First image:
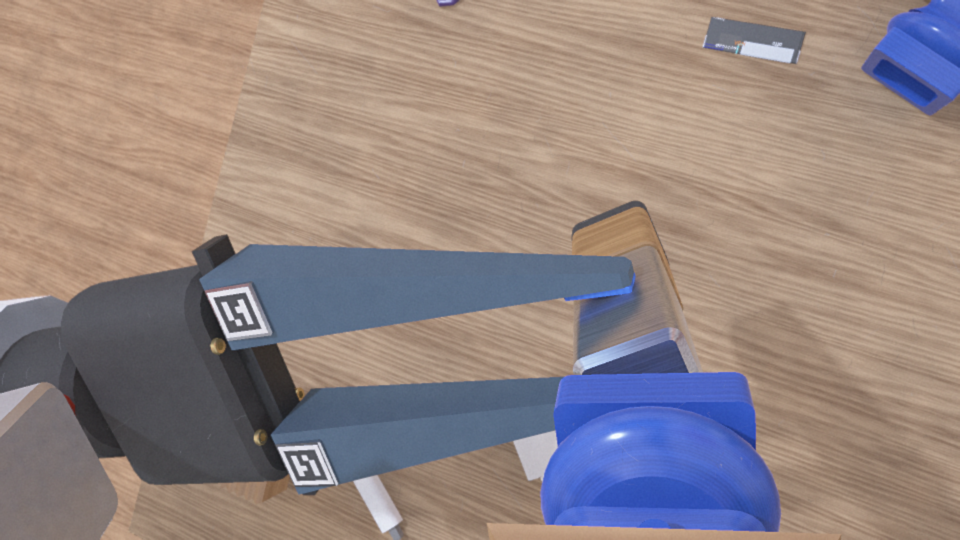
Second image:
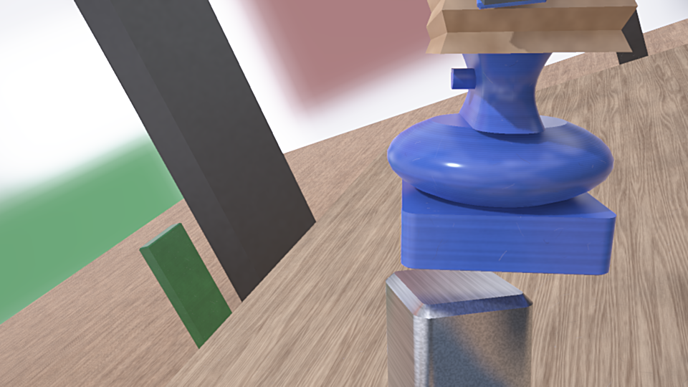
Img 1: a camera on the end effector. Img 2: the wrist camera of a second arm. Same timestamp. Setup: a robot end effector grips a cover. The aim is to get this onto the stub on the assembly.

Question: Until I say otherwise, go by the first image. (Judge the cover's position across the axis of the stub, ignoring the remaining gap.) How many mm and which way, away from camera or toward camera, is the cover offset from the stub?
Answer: 7 mm away from the camera.
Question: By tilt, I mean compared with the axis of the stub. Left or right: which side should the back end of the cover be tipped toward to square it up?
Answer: Right
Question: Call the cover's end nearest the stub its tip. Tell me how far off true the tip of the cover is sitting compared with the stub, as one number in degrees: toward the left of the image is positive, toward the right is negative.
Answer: -5°
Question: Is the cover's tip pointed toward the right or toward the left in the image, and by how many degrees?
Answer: Toward the right, 5°
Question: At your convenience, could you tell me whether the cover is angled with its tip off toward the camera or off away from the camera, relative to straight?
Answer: Toward
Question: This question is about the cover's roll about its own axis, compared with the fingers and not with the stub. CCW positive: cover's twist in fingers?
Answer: +8°
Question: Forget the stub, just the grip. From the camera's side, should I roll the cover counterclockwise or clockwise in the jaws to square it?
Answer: clockwise
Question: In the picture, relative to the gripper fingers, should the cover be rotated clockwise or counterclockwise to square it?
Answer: It should be rotated clockwise.
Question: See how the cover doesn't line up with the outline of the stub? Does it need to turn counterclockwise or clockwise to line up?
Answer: counterclockwise
